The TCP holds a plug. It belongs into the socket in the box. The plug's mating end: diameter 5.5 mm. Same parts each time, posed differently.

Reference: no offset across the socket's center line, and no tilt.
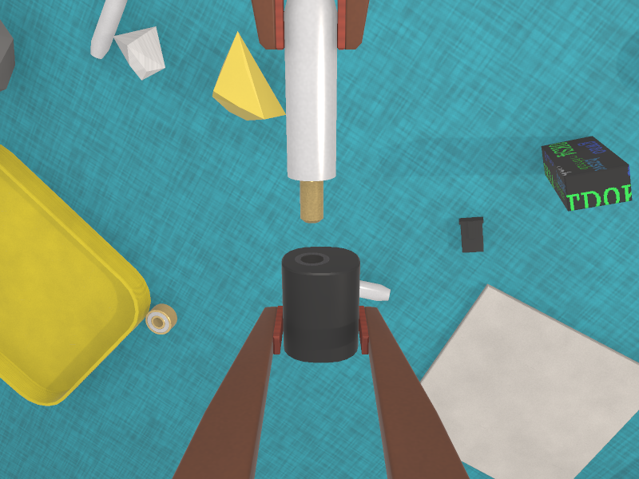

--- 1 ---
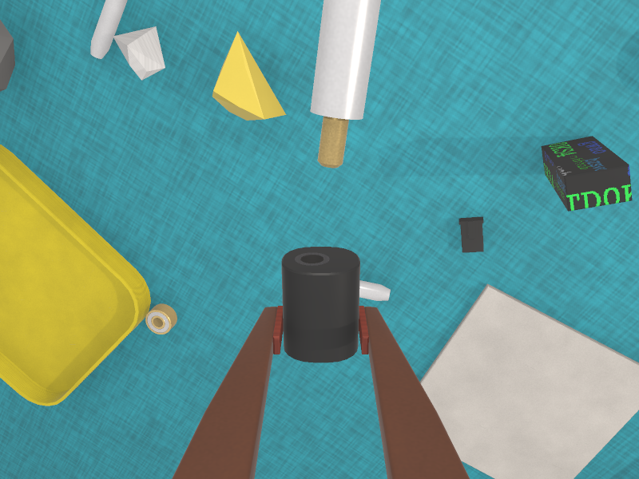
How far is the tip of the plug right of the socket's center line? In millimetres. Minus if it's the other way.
+4.0
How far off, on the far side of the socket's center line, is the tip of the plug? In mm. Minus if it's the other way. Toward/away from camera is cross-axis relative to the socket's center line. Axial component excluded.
-6.4
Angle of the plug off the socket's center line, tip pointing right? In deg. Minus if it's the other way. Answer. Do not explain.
-7
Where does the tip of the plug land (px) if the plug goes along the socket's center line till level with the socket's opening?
(329,269)

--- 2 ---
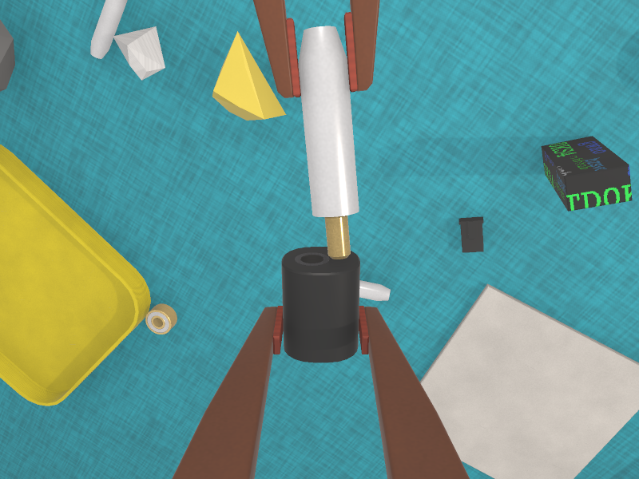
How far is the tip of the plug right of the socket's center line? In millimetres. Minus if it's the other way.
+6.7
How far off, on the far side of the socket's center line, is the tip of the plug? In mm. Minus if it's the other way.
0.0
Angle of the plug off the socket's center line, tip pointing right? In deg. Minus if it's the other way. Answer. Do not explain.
+5
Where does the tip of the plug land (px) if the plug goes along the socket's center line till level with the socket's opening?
(339,259)

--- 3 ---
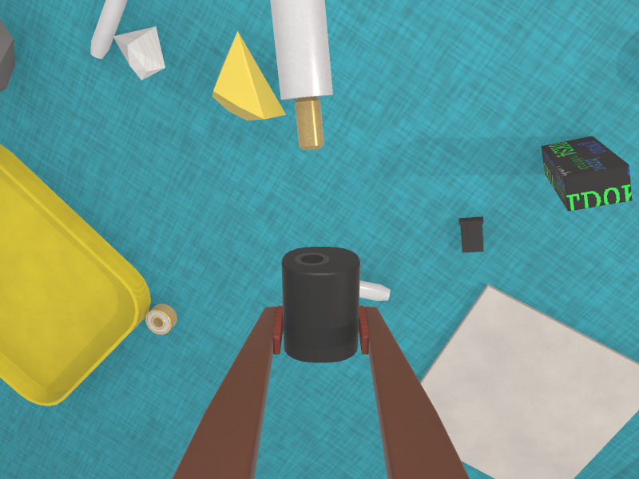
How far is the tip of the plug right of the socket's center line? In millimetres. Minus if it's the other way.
+0.1
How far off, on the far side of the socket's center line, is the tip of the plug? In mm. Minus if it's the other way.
-4.4
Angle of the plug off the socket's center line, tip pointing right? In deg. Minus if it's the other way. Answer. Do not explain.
+5
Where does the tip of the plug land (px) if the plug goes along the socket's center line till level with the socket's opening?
(312,266)

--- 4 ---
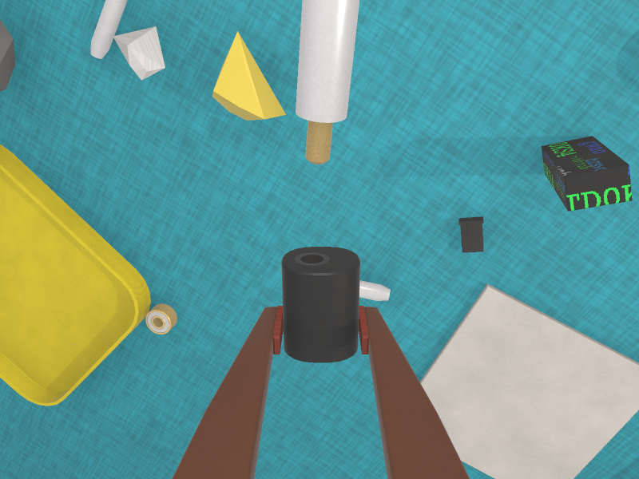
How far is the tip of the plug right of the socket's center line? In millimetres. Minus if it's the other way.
+1.3
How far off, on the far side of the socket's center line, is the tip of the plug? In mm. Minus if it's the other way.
-0.6
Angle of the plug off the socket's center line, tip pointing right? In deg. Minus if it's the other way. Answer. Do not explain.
-5
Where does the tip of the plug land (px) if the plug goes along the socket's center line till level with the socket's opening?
(317,260)
